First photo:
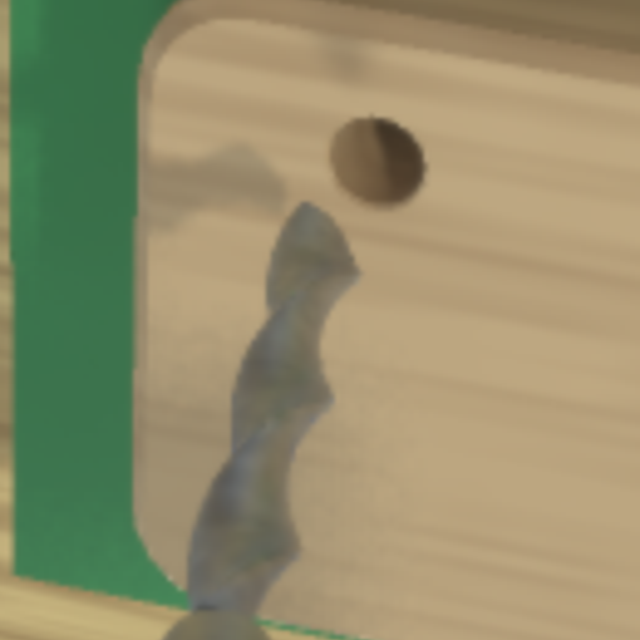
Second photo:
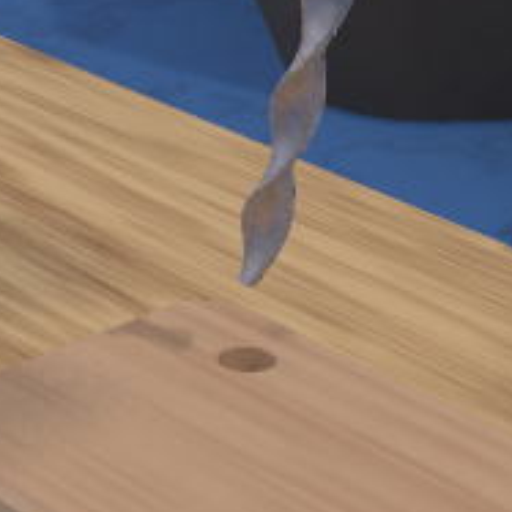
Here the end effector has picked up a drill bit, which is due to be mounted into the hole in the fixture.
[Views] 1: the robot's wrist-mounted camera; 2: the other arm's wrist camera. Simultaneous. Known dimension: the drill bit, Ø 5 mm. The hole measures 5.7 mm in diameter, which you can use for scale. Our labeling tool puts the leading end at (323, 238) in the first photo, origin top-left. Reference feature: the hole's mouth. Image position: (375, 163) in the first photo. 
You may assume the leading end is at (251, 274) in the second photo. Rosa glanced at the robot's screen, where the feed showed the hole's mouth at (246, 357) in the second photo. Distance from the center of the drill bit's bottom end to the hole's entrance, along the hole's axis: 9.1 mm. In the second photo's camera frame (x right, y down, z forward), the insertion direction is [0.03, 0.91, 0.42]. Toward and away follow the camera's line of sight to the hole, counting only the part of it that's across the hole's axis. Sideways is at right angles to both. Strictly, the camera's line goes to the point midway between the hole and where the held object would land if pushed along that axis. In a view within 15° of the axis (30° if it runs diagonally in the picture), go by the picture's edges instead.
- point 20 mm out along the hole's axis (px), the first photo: (255, 351)
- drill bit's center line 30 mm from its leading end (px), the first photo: (241, 562)
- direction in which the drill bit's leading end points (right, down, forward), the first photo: [-0.04, -0.31, 0.95]
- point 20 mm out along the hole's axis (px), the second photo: (254, 173)
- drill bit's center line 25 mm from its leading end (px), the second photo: (311, 49)
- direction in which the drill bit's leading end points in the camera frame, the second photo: [-0.14, 0.83, 0.53]
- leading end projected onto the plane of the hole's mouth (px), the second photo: (248, 356)
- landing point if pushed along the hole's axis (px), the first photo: (374, 159)
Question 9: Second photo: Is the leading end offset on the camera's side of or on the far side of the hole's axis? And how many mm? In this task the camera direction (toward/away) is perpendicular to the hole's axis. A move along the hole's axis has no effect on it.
far side, 0.2 mm
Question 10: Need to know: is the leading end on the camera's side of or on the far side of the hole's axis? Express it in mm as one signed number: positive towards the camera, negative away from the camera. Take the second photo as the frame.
-0.2
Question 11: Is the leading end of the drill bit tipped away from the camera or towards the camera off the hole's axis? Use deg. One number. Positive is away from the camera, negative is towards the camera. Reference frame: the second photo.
+6
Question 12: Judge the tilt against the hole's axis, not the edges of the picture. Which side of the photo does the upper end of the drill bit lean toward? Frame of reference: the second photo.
The right.
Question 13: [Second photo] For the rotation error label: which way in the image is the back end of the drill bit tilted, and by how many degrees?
Right, 11°
